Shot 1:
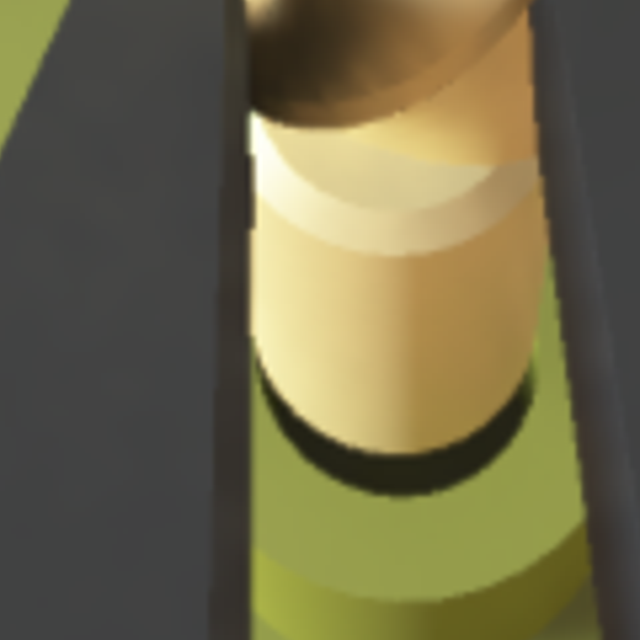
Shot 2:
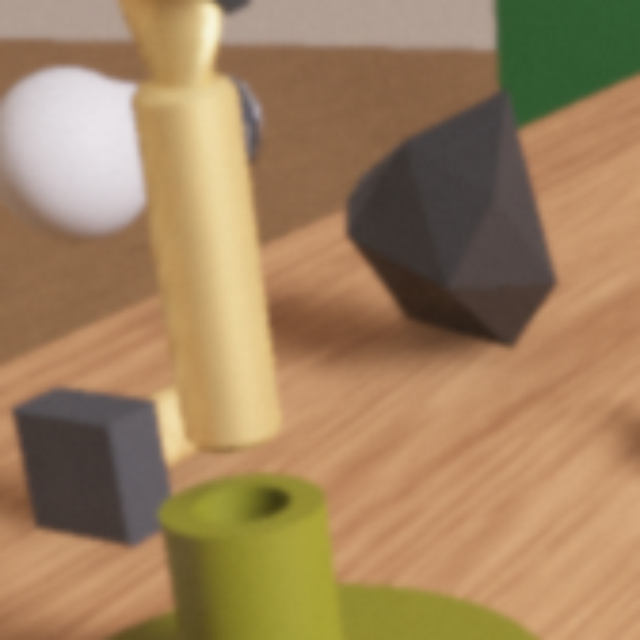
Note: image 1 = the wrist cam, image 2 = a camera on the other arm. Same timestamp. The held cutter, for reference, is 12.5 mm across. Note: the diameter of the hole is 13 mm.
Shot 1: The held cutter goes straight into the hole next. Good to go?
Yes. It's lined up and straight, so slide it straight in.
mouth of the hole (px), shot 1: (397, 351)
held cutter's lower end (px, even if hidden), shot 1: (393, 311)
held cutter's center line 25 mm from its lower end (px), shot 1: (391, 185)
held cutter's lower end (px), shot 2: (232, 439)
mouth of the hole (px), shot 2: (242, 504)
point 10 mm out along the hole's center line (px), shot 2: (231, 431)
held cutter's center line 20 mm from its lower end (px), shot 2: (210, 283)
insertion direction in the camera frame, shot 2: [0.06, 0.86, 0.51]
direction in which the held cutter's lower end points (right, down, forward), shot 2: [0.07, 0.86, 0.51]
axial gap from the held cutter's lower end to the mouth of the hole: 9.0 mm
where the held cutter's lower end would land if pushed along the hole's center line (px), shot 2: (242, 504)
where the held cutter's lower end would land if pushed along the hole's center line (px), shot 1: (395, 350)
